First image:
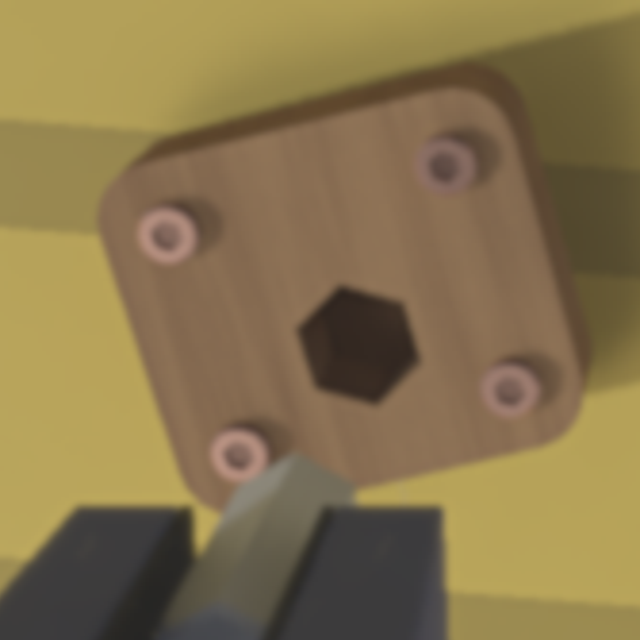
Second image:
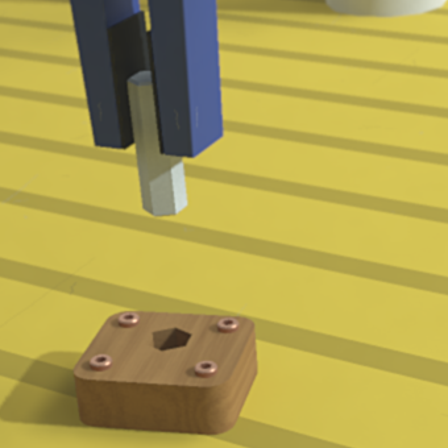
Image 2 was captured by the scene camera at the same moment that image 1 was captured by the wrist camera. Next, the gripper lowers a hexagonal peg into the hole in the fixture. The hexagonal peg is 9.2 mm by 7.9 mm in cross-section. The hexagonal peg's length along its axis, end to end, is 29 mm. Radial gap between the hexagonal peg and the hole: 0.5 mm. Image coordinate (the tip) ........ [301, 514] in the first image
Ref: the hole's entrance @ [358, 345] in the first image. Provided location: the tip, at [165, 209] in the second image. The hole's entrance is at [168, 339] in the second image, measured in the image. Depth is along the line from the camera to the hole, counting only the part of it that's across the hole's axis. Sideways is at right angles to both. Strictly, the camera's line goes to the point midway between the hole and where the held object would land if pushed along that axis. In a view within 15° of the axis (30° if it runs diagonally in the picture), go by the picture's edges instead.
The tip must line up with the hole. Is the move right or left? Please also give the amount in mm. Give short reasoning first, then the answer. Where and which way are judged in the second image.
Tip at [165, 209], hole at [168, 339]
Gap along the axis ≈ 28.5 mm
Pushed straight in, it lands at [176, 331]
Its miss has a component of 8.8 px right
Scale that way ≈ 4.74 px/mm
Offset = 8.8 / 4.74 = 1.9 mm
Final answer: 1.9 mm left
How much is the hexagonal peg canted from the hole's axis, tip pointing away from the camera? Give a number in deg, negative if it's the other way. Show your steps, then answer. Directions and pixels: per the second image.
If it were straight, the hexagonal peg would be seen about 67° from end-on
It's seen about 66° from end-on
Its back end leans 67 - 66 = 1° closer to the camera, so its tip points farther from the camera
Final answer: 1
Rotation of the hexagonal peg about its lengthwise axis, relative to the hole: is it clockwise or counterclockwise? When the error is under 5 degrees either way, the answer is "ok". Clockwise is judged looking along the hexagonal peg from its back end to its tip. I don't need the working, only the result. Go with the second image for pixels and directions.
Clockwise
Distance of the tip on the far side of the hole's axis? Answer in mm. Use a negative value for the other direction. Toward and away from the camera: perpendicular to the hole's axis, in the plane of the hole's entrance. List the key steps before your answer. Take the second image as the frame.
The second image: tip at [165, 209], hole at [168, 339]
The first image: tip at [301, 514], hole at [358, 345]
Let g be the gap along the axis, d the offset away from the second image's camera, and s the offset to the right in the second image
s ≈ 1.9 mm
In the second image it looks 26.4 mm out along the axis: 0.88 g + 0.48 d = 26.4
In the first image it looks 1.7 mm across the axis (right is positive): 0.88 d - 0.48 s = 1.7
Solving: g = 28.4 mm, d = 3.0 mm
Final answer: 3.0
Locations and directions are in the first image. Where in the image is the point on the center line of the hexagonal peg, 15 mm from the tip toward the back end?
[263, 593]
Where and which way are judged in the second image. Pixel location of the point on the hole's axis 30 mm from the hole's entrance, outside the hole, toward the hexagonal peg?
[156, 209]
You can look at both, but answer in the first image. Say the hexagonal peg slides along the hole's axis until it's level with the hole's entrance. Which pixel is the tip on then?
[361, 389]
